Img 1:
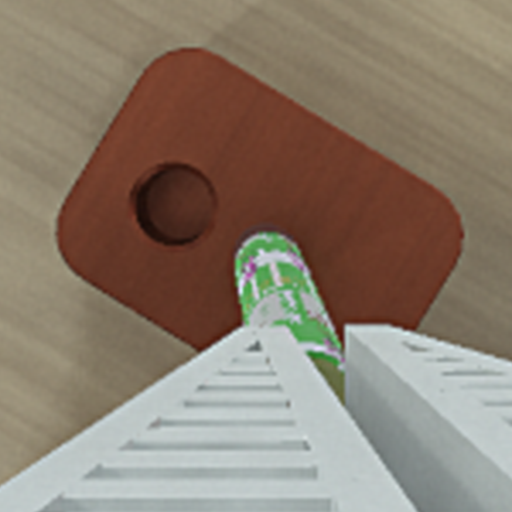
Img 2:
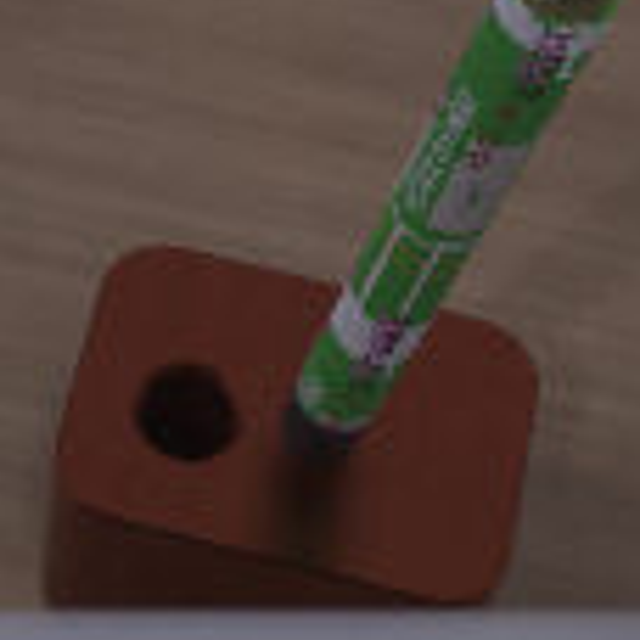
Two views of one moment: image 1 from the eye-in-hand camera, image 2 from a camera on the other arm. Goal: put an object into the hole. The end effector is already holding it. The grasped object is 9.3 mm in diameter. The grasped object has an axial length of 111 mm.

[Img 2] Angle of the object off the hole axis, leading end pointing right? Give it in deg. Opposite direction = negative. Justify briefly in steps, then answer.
Leading end at [317, 431]
50 mm back along its center line: [428, 228]
If it were straight, that would be at [389, 189]
The difference has a component of 47.2 px right
At about 10.48 px/mm, that's 47.2 / 10.48 = 4.5 mm
Its back end leans asin(4.5 / 50) = 5° that way, so its leading end points left
Answer: -5
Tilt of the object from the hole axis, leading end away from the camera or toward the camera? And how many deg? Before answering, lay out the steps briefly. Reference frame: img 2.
If it were straight, the object would be seen about 29° from end-on
It's seen about 26° from end-on
Its back end leans 29 - 26 = 3° toward the camera, so its leading end points away from the camera
Answer: away, 3°
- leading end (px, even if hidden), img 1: [265, 254]
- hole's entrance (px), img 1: [173, 207]
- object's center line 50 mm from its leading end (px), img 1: [284, 317]
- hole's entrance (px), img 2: [189, 411]
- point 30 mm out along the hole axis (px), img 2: [216, 275]
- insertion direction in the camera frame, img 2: [-0.02, 0.56, 0.83]
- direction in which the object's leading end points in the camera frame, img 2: [-0.09, 0.48, 0.87]
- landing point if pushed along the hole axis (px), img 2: [316, 434]
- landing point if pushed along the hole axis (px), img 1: [265, 254]
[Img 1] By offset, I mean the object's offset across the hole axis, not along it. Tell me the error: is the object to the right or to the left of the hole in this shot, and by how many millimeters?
To the right, 13.2 millimeters
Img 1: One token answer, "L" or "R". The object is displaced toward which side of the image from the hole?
R
